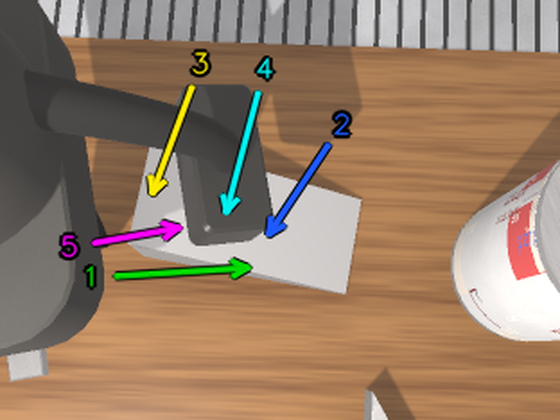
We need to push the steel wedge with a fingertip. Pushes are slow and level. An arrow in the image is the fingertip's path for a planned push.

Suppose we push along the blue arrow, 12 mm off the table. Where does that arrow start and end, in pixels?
From (328, 145) to (269, 234)

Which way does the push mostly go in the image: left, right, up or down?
down

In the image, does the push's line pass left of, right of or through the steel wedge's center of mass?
Right of it

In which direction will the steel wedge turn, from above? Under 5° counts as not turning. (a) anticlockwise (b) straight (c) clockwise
c
